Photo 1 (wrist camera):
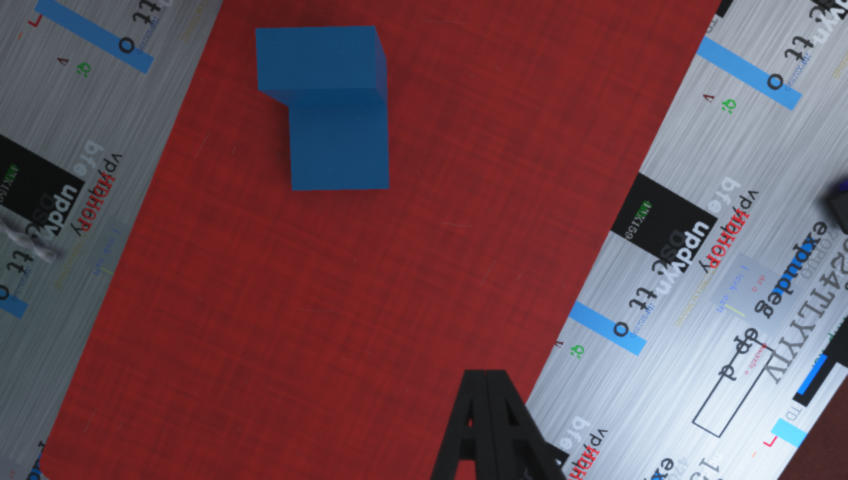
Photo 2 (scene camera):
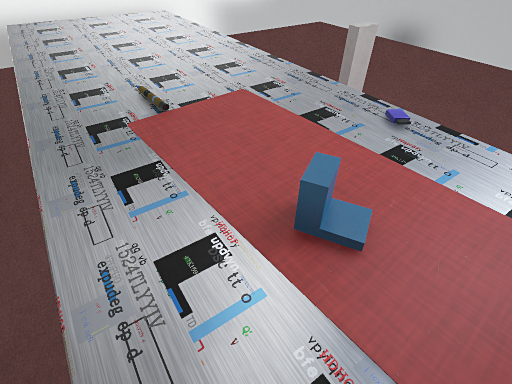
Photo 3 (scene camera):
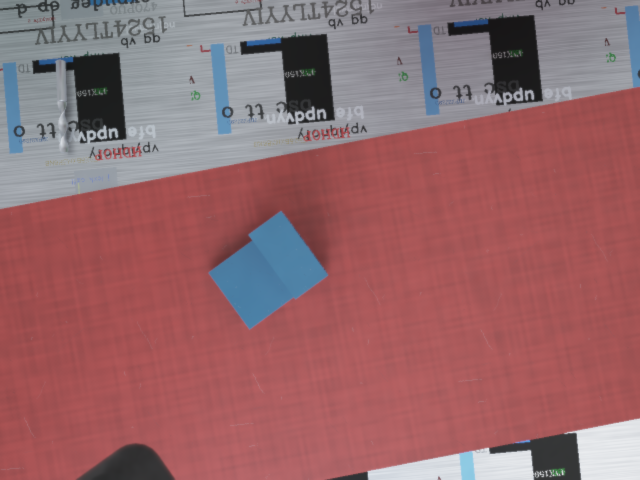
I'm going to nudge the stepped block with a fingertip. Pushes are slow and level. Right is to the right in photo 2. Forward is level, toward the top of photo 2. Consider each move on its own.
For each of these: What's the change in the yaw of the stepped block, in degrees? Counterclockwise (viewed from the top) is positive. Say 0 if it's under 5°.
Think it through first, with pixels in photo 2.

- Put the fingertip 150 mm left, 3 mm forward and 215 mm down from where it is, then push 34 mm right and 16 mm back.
Center of mass: (324, 201)
Path: (279, 196) to (309, 205)
The line of the push goes through the center of mass.
That leaves almost no lever to turn it.
Answer: 0

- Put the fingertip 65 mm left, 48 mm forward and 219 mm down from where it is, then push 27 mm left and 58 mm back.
Center of mass: (324, 201)
Path: (342, 176) to (330, 206)
Looking along the push, its line passes 6 mm left of the center of mass.
Pushing on the left turns it clockwise.
Answer: -11

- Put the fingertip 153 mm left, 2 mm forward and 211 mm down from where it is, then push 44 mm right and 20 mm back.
Center of mass: (324, 201)
Path: (277, 193) to (318, 206)
Looking along the push, its line passes 1 mm right of the center of mass.
That leaves almost no lever to turn it.
Answer: 0
